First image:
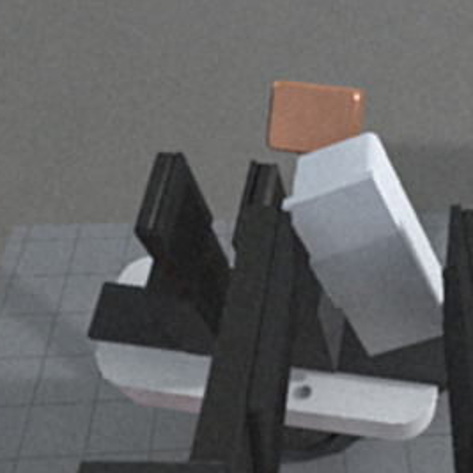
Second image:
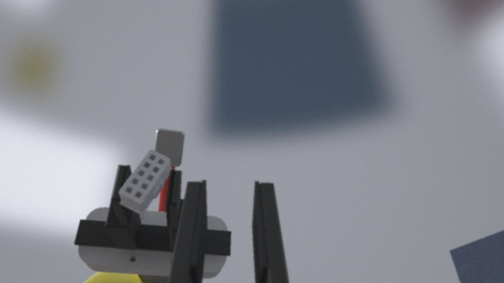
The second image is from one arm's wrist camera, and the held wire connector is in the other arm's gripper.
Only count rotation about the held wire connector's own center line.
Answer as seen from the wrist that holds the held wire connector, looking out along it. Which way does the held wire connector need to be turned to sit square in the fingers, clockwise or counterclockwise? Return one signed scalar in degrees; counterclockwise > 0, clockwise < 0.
-24

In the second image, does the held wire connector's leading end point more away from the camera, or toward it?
toward

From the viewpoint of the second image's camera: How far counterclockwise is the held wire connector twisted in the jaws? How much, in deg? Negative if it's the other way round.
-24

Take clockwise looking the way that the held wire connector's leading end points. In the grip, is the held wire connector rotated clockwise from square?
no

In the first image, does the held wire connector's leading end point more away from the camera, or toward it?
away

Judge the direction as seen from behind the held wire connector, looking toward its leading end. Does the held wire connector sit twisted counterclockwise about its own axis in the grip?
yes
